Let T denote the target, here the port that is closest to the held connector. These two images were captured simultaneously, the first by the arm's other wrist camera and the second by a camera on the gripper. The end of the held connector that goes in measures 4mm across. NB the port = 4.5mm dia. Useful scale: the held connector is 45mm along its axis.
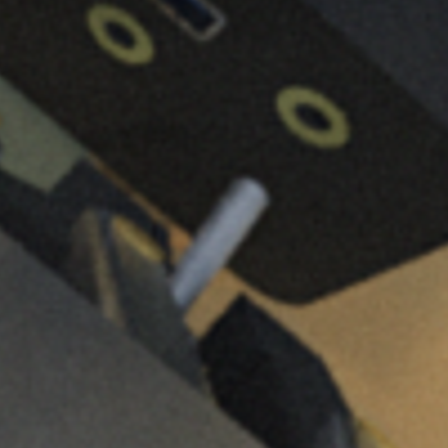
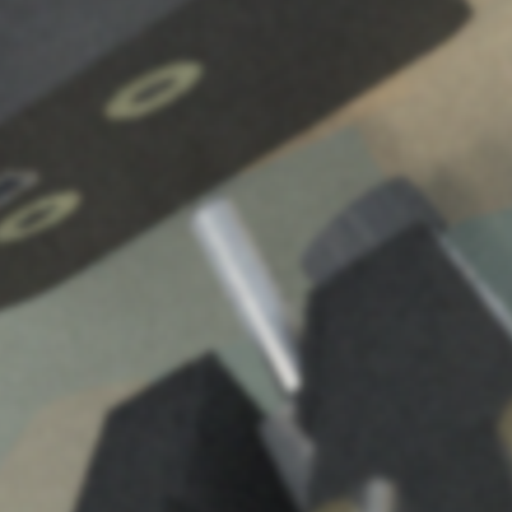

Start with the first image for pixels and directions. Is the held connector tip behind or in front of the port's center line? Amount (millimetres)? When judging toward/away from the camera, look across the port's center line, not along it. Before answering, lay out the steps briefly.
The first image: tip at (253, 187), port at (312, 117)
The second image: tip at (207, 204), port at (153, 90)
Let g be the gap along the axis, d the offset away from the first image's camera, and s the offset to the right in the first image
s ≈ -0.8 mm
In the first image it looks 9.2 mm out along the axis: 0.84 g + 0.54 d = 9.2
In the second image it looks -0.3 mm across the axis (right is positive): 0.53 d + 0.85 s = -0.3
Solving: g = 10.5 mm, d = 0.7 mm
Answer: behind, 0.7 mm
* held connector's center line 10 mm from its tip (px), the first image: (201, 260)
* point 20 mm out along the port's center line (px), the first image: (213, 258)
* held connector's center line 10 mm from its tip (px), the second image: (263, 311)
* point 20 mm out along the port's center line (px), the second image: (262, 302)
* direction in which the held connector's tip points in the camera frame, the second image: [-0.48, -0.85, 0.21]
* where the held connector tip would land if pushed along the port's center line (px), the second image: (151, 95)
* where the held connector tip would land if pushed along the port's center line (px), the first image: (304, 116)
